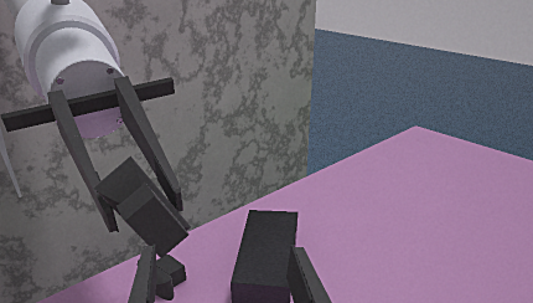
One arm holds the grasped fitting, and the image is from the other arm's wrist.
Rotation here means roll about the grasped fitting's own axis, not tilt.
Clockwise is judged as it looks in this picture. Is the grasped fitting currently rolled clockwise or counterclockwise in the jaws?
Counterclockwise

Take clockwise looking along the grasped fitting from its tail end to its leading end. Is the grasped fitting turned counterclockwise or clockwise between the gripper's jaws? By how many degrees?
26° clockwise
